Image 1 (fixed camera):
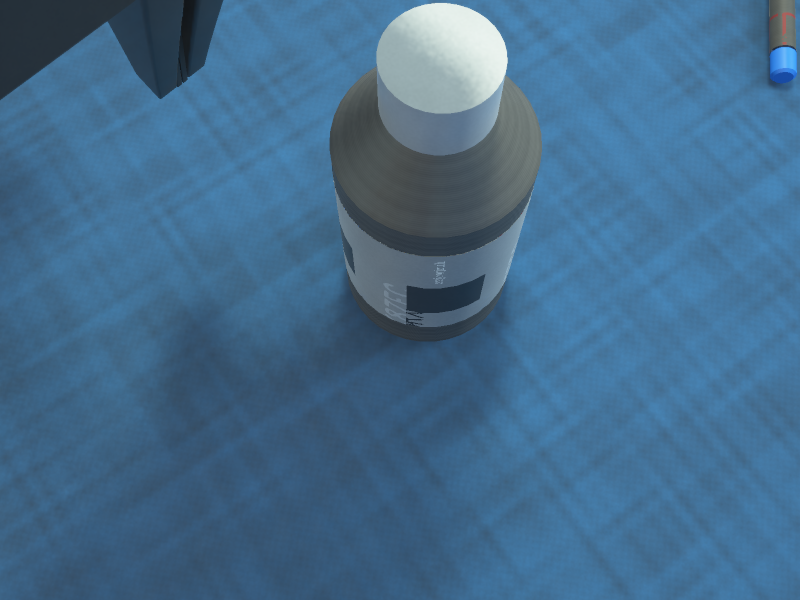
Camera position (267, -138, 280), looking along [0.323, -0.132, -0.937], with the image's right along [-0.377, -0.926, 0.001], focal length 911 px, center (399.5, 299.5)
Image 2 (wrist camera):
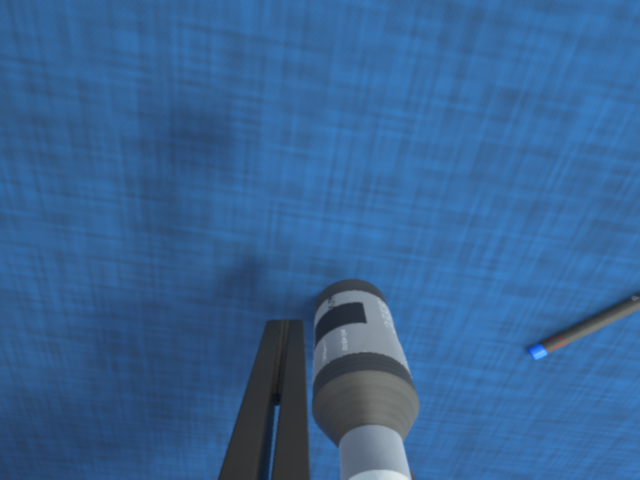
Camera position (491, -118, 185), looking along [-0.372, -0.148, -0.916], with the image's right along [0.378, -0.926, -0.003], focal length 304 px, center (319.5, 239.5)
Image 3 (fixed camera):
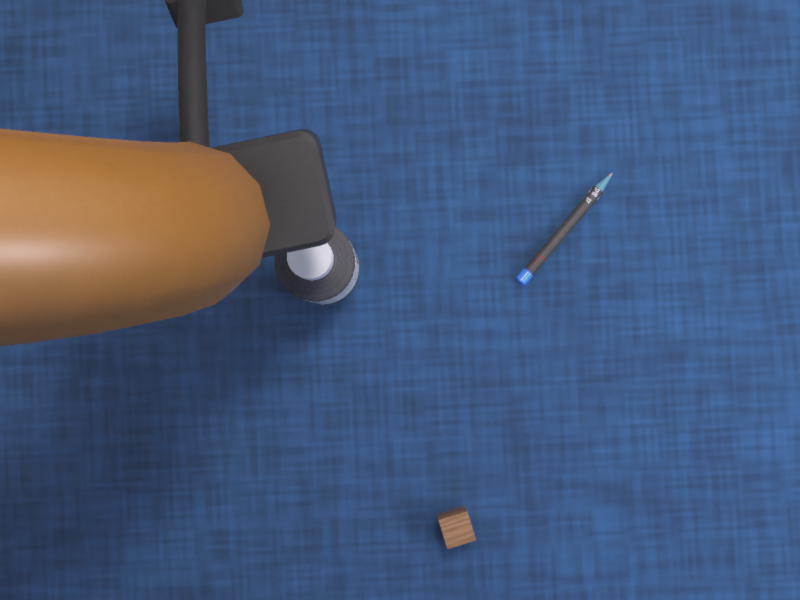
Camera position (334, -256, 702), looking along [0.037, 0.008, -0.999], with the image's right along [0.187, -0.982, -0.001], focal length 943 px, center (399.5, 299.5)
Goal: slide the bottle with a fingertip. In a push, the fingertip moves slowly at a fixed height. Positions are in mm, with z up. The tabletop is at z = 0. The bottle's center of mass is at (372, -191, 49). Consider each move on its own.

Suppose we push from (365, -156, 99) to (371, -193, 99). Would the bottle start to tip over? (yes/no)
yes

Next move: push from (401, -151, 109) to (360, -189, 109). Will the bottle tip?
Yes.
